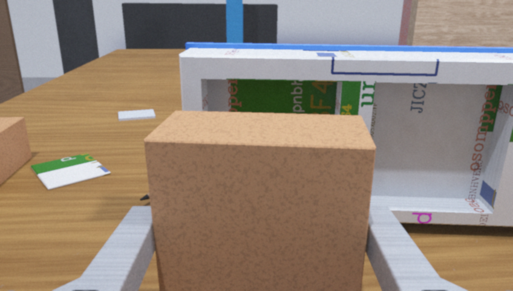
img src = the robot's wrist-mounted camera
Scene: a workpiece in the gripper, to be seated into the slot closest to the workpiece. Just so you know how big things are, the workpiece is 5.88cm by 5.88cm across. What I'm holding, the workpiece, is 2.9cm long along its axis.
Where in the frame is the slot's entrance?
(269, 146)
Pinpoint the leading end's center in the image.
(266, 195)
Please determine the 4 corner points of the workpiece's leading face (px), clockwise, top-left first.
(176, 110), (360, 115), (347, 273), (187, 262)
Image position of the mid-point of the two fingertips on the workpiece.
(260, 220)
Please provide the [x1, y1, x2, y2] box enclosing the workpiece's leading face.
[176, 110, 360, 273]
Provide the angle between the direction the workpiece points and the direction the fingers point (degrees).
6
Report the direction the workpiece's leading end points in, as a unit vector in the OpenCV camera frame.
[0.10, -0.34, 0.93]
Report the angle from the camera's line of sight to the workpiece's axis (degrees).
28
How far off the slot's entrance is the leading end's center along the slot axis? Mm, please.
45.2 mm
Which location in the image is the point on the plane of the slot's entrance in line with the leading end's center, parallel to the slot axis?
(269, 149)
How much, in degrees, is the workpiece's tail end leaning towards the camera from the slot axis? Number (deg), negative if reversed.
0
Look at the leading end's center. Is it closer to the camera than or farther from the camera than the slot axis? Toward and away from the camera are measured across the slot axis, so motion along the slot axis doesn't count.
Farther
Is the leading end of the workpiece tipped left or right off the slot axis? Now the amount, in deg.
3° right
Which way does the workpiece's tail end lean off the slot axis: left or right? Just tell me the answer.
Left
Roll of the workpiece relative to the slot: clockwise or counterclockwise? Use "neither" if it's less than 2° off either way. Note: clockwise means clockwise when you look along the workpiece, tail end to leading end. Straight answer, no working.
neither
